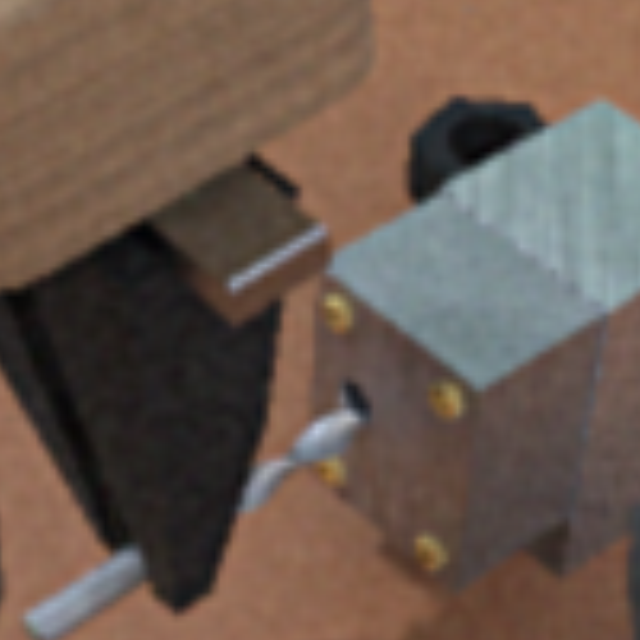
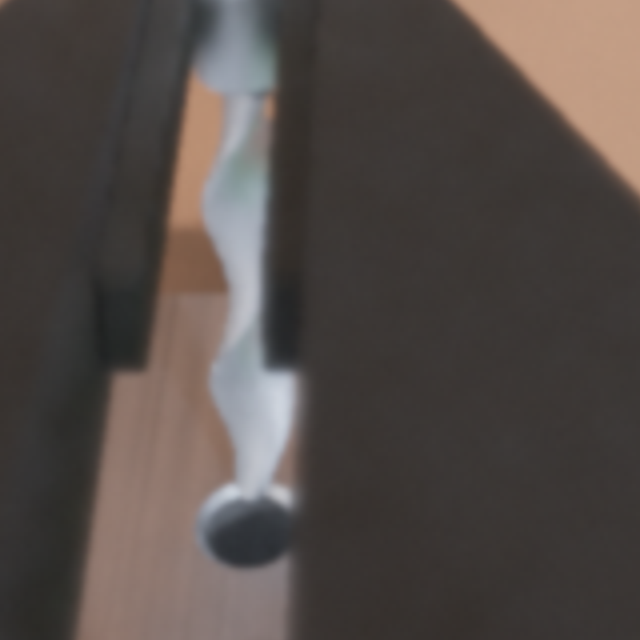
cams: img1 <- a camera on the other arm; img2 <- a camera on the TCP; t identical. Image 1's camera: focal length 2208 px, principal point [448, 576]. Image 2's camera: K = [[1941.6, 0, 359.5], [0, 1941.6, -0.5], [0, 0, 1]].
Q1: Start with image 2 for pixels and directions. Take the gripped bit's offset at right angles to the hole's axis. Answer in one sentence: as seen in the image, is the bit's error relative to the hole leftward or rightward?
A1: Its error is rightward.
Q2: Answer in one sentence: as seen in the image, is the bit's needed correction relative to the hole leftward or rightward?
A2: Its needed correction is leftward.
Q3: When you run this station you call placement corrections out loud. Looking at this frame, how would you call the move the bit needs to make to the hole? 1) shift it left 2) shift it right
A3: 1
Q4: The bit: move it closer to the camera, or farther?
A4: Closer
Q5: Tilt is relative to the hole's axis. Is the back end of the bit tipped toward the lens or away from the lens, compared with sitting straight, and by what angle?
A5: Away from the lens, 6.3°
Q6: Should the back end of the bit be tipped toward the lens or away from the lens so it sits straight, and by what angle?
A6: Toward the lens, 6.3°
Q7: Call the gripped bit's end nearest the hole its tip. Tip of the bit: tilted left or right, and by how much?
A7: Left by 3.6°
